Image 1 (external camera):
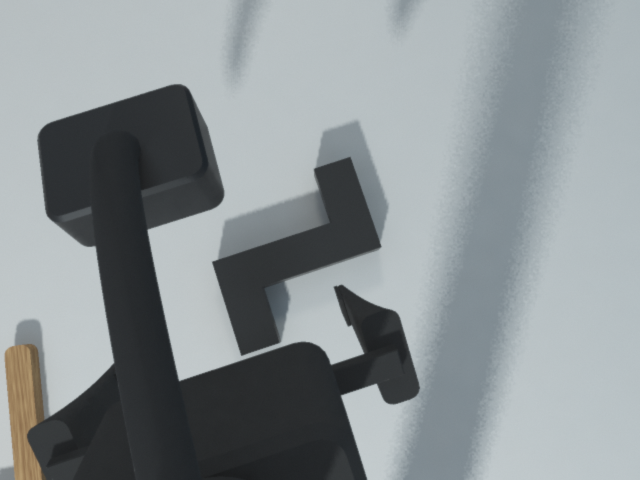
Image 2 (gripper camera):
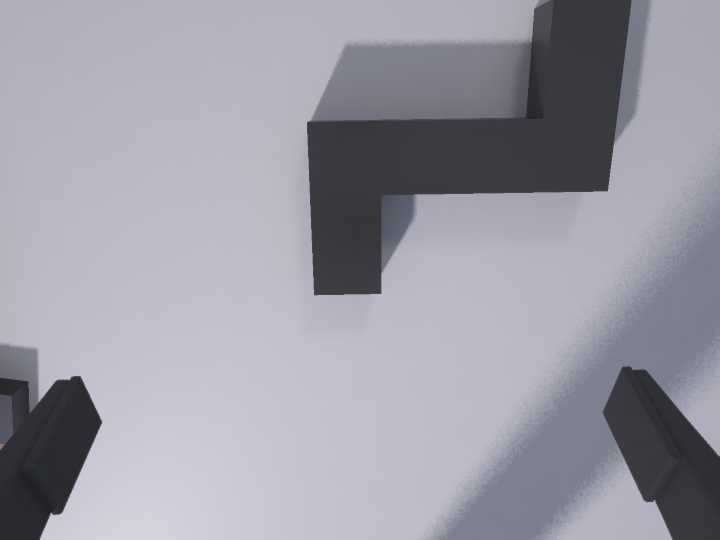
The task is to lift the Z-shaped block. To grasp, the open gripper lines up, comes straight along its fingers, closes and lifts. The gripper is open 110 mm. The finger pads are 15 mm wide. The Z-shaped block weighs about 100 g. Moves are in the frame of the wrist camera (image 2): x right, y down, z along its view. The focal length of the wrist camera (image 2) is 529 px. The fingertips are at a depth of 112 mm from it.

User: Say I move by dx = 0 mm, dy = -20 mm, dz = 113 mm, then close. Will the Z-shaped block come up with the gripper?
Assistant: Yes

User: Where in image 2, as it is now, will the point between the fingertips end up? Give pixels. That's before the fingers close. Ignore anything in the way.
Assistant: (356, 284)

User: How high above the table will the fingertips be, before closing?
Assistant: 11 mm
